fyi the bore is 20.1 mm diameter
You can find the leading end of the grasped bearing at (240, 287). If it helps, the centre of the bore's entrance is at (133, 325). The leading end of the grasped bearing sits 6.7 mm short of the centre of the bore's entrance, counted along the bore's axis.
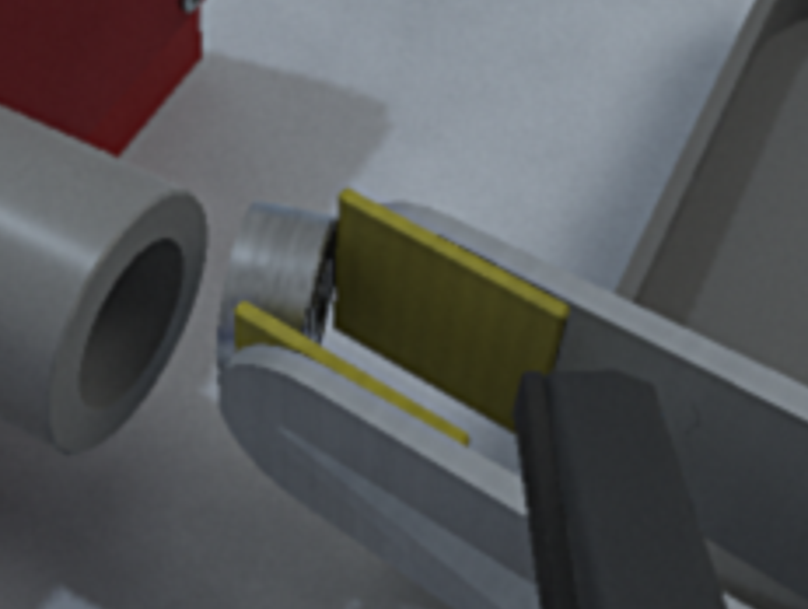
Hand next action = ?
Tilt the grasped bearing's tail end 14° down in the image and 8° closer to the camera, pivoting on its leading end. Move the grasped bearing 8.6 mm down in the image and 6.7 mm closer to the camera. Then push it straight in.
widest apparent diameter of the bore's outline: 189 px
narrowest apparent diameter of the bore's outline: 70 px
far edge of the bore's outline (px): (164, 337)
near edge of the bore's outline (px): (98, 311)
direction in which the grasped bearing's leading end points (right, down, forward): [-0.95, -0.20, 0.22]
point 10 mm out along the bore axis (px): (213, 364)
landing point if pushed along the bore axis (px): (188, 263)
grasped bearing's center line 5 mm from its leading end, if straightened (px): (280, 306)
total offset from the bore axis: 10.9 mm
